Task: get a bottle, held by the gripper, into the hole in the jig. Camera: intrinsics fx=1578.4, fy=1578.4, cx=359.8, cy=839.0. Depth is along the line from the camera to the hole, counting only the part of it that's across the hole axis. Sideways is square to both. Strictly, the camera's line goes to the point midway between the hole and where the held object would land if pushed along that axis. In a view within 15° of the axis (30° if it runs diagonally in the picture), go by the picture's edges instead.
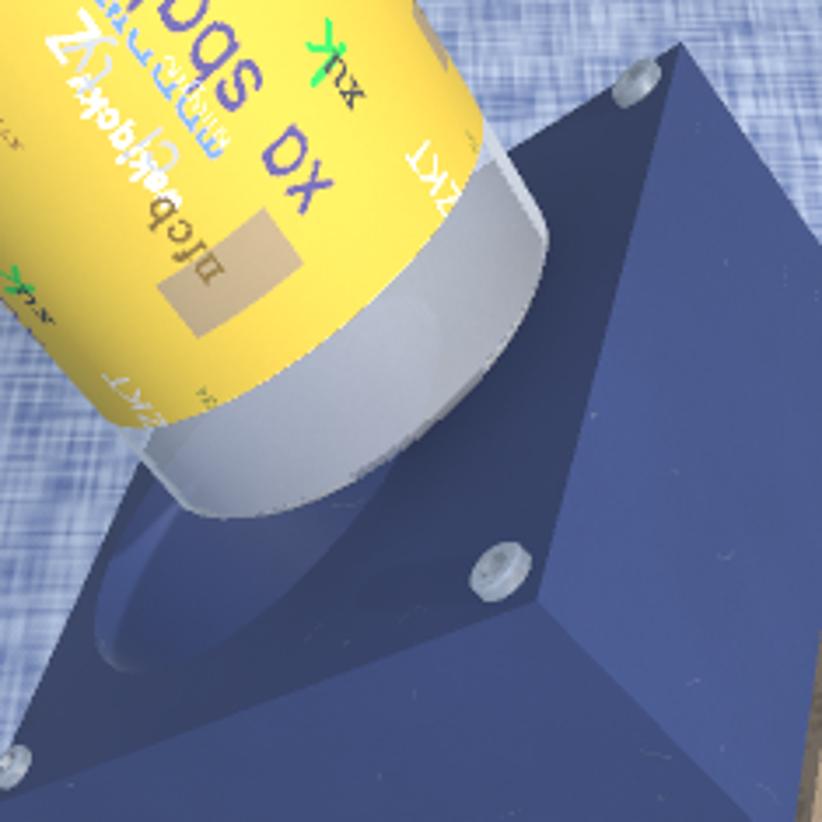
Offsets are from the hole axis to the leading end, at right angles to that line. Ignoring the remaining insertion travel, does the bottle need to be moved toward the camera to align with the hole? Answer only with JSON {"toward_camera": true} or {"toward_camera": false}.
{"toward_camera": false}
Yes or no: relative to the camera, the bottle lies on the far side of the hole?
No
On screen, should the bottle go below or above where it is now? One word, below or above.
below
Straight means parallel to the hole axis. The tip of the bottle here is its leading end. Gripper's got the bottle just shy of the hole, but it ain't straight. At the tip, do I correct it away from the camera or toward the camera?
Toward
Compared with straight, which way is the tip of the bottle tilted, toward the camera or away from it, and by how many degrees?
Away from the camera, 4°
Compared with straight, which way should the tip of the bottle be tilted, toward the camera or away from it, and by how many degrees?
Toward the camera, 4°
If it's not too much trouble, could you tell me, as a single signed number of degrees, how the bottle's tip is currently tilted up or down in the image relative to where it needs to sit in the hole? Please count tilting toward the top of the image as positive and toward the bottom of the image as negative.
-7°
